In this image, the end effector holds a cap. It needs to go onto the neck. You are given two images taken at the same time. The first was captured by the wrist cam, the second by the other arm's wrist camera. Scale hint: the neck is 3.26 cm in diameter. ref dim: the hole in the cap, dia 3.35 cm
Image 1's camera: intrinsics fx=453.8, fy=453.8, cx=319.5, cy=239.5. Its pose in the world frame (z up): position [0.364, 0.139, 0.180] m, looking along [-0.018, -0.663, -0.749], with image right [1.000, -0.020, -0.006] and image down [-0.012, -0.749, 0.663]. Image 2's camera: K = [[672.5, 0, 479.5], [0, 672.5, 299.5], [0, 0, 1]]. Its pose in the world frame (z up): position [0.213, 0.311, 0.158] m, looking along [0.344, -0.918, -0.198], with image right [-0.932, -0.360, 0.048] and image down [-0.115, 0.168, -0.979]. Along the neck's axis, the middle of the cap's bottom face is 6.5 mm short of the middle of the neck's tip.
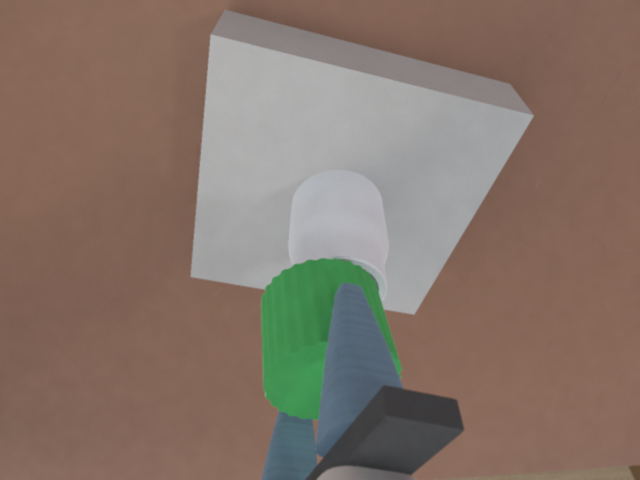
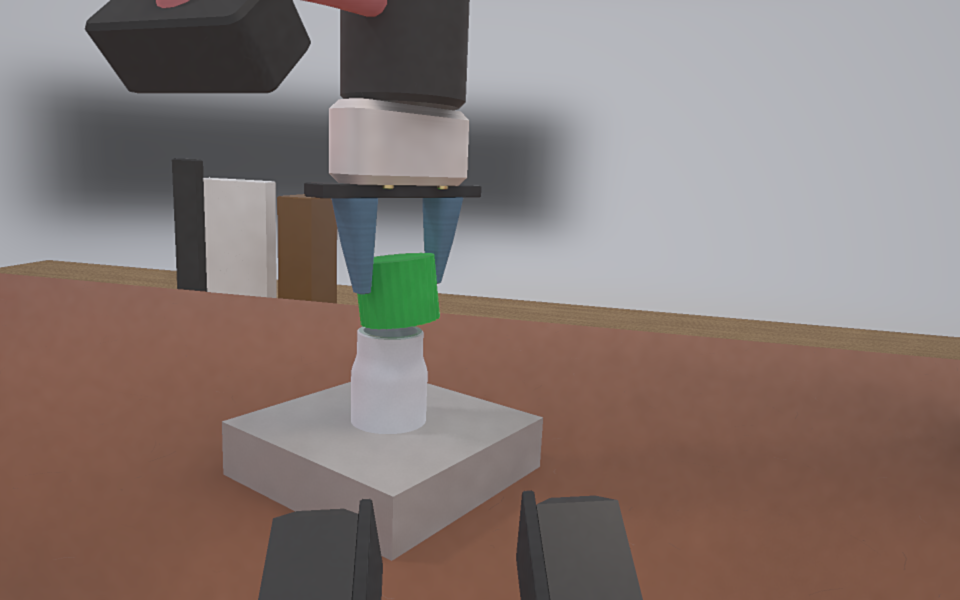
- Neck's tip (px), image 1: (340, 291)
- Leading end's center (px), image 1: (320, 301)
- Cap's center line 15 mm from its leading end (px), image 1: (326, 338)
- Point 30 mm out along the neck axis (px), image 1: (342, 368)
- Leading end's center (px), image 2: (400, 320)
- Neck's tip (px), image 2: (390, 330)
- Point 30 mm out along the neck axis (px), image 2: (391, 270)
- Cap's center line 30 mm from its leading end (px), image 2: (394, 259)
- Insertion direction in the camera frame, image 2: [-0.05, 0.98, 0.20]
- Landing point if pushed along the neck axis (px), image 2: (400, 333)
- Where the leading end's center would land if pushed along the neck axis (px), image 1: (320, 286)
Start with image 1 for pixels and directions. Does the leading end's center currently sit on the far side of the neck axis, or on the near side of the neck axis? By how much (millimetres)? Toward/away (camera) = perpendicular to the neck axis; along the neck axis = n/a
Near side, 2.6 mm
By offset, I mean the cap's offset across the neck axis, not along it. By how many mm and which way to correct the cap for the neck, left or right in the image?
6.8 mm right
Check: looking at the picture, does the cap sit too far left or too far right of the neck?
Too far left
